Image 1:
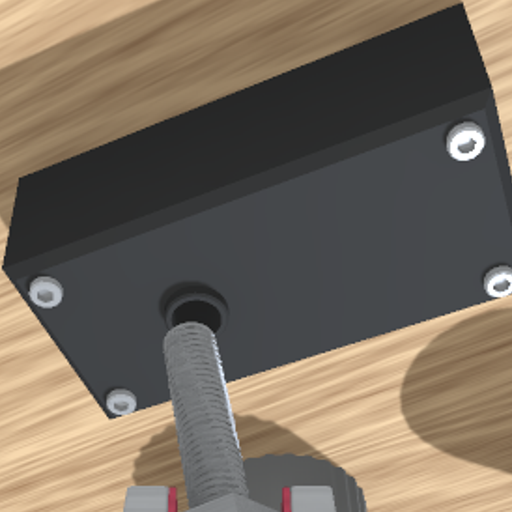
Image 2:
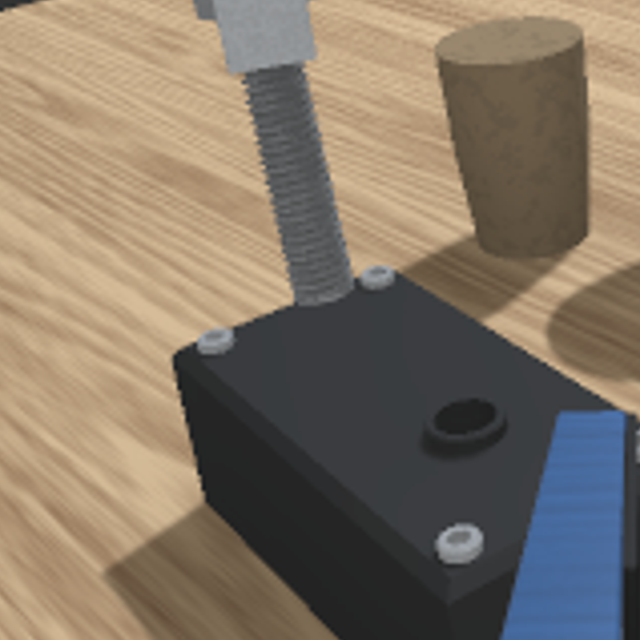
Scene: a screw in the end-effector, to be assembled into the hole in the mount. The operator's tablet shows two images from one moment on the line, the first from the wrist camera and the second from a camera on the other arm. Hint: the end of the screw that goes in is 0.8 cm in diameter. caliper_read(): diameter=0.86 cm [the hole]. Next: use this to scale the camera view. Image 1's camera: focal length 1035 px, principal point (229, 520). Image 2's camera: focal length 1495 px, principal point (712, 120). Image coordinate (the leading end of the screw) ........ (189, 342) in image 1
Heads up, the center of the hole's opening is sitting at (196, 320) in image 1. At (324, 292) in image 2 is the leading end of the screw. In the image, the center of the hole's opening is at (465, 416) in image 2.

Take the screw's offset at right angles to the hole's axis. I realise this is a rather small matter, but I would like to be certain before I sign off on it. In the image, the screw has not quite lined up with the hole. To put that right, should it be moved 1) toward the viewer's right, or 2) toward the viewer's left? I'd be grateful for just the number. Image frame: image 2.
1
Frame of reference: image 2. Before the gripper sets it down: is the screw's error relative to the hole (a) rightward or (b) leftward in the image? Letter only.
b
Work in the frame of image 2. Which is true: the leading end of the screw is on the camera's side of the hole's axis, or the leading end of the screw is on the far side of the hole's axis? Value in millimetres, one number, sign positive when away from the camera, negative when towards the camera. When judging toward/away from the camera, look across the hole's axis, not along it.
-1.3
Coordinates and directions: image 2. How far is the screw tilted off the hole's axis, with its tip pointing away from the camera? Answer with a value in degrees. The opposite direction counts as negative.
-7
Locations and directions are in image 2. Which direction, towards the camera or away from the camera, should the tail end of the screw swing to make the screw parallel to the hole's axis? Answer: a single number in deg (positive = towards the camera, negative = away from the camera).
+7
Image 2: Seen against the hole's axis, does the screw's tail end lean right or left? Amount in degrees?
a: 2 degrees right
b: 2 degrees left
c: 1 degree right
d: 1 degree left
b
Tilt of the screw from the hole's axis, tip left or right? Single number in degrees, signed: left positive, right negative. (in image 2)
-2
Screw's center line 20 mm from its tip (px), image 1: (207, 437)
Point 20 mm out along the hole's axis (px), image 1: (196, 402)
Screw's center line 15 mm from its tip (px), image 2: (298, 180)
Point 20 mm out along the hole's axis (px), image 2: (444, 284)
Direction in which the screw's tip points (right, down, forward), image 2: [0.15, 0.95, 0.26]
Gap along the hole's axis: 22.6 mm
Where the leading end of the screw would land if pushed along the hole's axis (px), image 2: (353, 445)
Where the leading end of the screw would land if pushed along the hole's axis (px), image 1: (190, 247)
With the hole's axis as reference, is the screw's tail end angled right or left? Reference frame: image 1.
Right
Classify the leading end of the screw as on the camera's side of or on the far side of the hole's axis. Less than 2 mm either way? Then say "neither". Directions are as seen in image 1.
Camera's side
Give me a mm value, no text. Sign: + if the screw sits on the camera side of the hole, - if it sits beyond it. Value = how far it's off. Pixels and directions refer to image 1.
14.8
